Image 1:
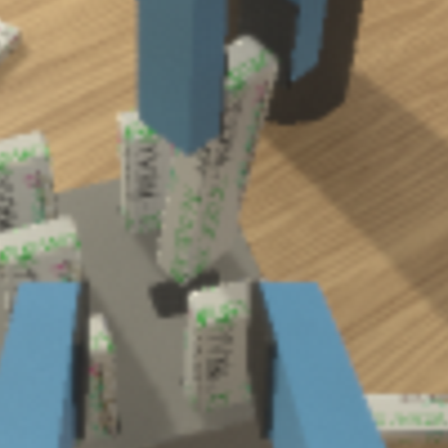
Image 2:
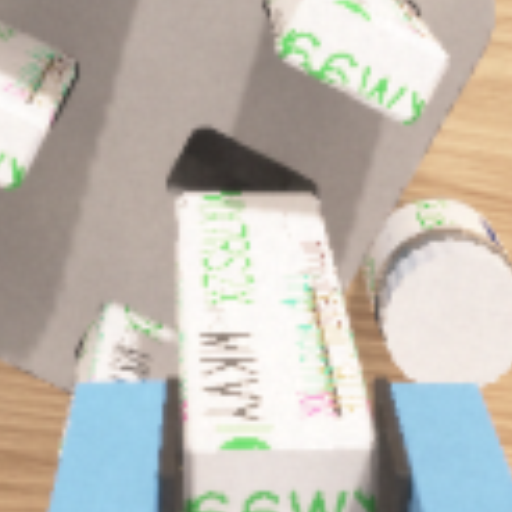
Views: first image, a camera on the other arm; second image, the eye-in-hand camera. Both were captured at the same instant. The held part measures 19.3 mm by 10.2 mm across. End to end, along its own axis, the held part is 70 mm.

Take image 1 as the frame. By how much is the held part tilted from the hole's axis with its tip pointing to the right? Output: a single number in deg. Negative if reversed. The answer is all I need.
-5.6
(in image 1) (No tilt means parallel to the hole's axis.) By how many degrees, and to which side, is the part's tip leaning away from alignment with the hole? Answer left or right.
5.6 degrees, left
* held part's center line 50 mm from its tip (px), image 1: (221, 126)
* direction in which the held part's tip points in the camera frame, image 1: [-0.08, 0.53, 0.85]
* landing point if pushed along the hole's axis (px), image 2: (244, 193)
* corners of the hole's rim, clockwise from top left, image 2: (197, 120), (325, 186), (286, 255), (159, 191)
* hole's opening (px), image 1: (189, 293)
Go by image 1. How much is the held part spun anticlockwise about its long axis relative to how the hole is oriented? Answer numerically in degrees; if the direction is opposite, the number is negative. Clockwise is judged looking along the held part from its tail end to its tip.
+27.9
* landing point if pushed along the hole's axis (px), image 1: (192, 294)
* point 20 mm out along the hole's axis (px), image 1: (191, 248)
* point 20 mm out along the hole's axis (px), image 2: (244, 226)
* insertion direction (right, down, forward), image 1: [0.02, 0.56, 0.83]
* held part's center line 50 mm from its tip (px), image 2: (269, 394)
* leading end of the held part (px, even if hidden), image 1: (193, 255)
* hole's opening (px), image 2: (242, 188)
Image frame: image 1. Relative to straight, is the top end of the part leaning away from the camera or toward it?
It leans 2.1 degrees toward the camera.
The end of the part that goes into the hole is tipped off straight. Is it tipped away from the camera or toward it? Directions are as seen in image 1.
away
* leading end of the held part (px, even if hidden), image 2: (245, 226)
